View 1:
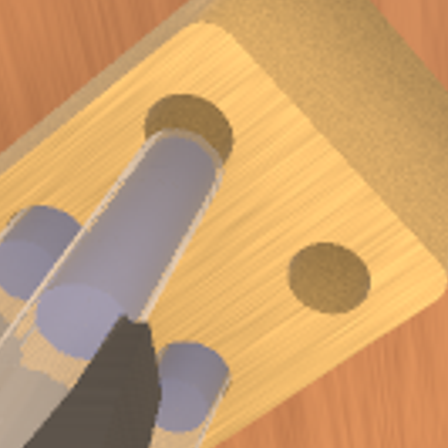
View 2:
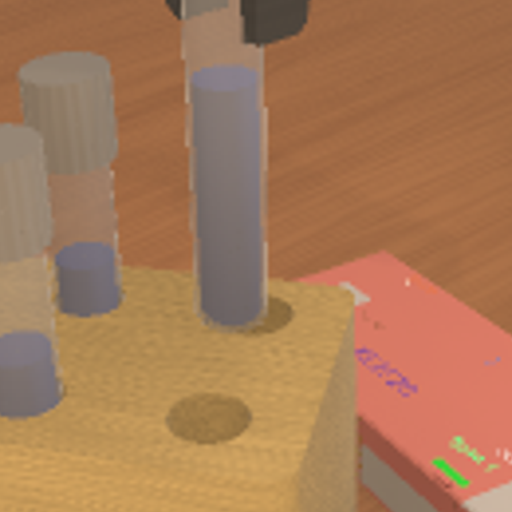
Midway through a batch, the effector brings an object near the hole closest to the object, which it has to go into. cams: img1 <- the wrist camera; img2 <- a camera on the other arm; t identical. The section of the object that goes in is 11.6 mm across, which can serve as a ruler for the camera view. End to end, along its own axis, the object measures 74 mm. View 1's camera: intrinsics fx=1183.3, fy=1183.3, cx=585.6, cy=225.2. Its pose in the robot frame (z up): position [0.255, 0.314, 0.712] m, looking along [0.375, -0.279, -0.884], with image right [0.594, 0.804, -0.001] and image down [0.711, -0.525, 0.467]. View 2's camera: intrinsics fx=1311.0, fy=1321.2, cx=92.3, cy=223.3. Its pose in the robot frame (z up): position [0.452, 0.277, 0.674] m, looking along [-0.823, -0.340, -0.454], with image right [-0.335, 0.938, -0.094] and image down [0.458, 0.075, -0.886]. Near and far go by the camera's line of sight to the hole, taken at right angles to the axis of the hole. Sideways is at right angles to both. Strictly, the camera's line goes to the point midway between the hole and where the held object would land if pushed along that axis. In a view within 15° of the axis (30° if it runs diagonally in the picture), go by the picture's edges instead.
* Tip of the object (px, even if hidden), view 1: (182, 164)
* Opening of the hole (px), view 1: (188, 135)
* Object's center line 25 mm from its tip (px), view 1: (127, 251)
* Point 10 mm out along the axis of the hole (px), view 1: (166, 165)
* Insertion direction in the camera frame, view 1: [0.00, -0.47, 0.88]
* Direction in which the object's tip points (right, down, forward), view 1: [-0.03, -0.47, 0.88]
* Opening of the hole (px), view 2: (255, 314)
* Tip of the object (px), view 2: (231, 314)
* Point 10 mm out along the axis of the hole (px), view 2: (252, 260)
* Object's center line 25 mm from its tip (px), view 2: (227, 175)
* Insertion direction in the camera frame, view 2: [0.09, 0.89, 0.45]
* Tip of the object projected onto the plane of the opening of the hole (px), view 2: (232, 320)
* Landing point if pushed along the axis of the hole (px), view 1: (185, 160)
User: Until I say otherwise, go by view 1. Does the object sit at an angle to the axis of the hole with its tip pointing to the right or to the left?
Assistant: Left
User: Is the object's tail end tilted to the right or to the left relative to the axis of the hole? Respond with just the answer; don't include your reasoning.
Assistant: Right
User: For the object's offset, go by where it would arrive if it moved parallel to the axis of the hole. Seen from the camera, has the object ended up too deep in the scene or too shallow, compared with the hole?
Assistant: Too deep
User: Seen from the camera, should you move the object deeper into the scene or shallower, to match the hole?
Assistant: Shallower
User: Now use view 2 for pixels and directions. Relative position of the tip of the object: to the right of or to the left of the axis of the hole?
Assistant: Left
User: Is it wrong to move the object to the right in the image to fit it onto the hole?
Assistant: No
